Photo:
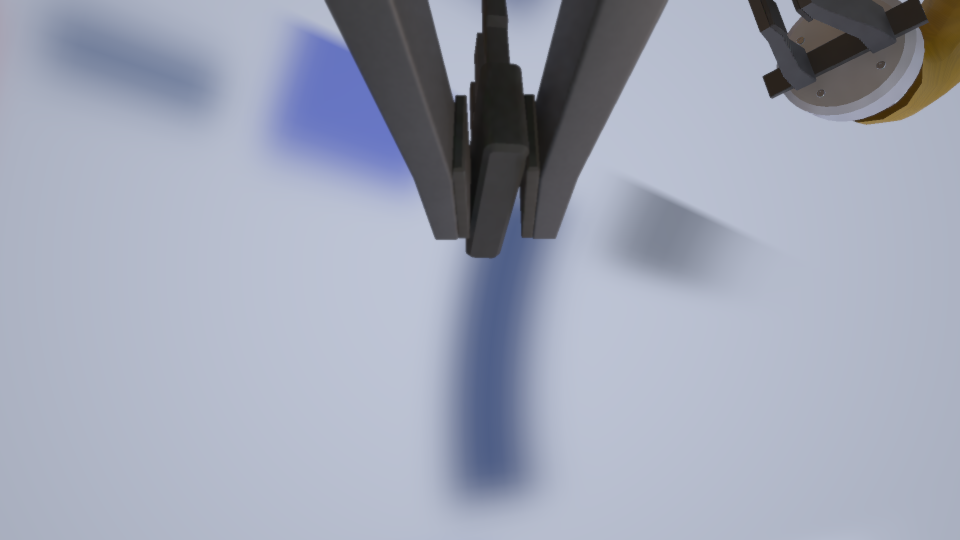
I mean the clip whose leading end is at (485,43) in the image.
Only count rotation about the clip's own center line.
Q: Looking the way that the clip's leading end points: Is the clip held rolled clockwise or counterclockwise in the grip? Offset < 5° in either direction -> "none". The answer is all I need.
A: clockwise
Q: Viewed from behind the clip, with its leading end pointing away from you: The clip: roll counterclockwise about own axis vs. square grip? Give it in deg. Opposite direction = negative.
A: -7.8
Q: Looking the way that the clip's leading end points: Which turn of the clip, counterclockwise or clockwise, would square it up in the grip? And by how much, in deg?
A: counterclockwise, 7.8°
